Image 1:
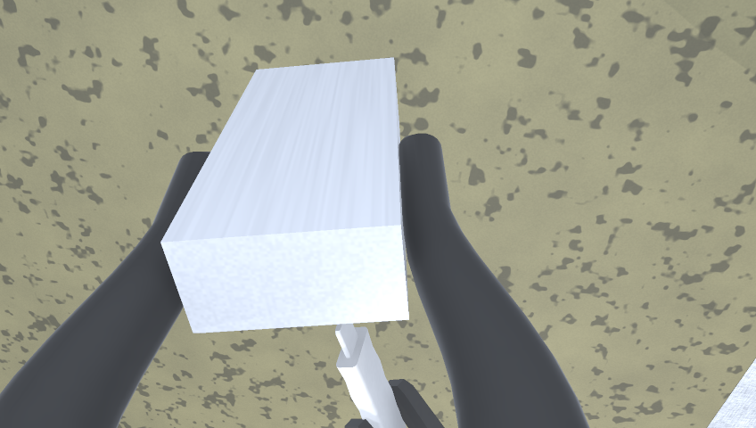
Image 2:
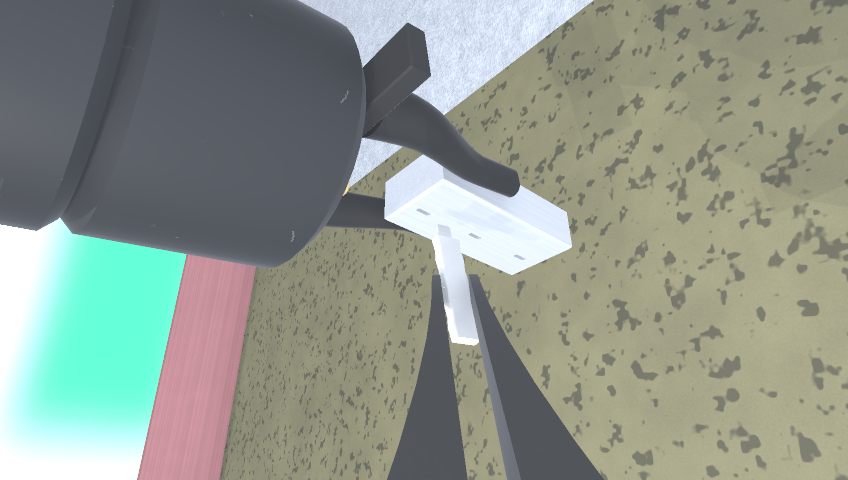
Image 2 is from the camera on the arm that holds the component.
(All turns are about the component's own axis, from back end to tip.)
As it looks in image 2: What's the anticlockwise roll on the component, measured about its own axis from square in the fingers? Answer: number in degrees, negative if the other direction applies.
-28
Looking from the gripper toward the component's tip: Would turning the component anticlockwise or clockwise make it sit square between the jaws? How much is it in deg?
28° anticlockwise
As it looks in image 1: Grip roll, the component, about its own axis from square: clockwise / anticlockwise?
Anticlockwise
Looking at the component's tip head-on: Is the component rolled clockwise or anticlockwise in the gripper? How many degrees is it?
28° anticlockwise
